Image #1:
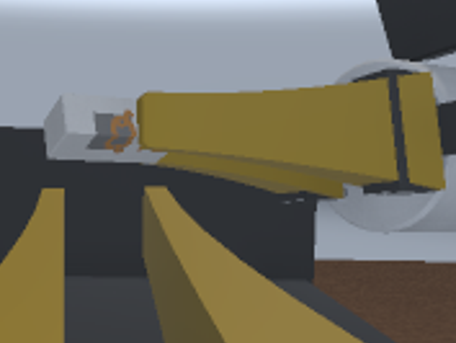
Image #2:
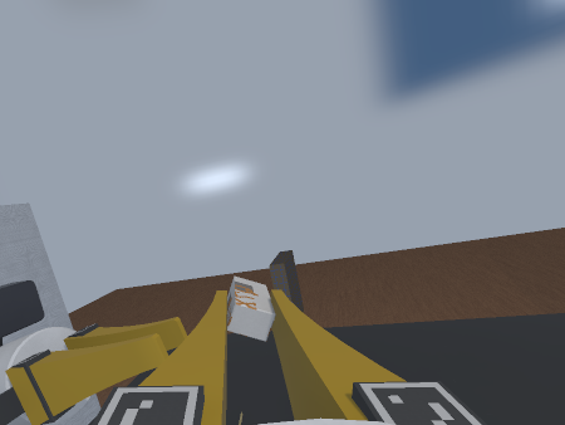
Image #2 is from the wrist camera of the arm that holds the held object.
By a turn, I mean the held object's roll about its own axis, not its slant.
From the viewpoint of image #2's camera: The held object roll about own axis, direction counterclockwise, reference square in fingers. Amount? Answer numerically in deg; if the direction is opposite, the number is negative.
-17.3
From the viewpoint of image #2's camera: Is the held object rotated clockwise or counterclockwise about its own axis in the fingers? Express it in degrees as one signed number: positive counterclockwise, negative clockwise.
-17.3
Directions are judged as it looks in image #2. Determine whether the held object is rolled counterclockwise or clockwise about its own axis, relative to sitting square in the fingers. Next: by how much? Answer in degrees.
clockwise, 17.3°
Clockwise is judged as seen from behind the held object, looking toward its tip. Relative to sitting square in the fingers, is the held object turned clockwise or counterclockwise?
clockwise
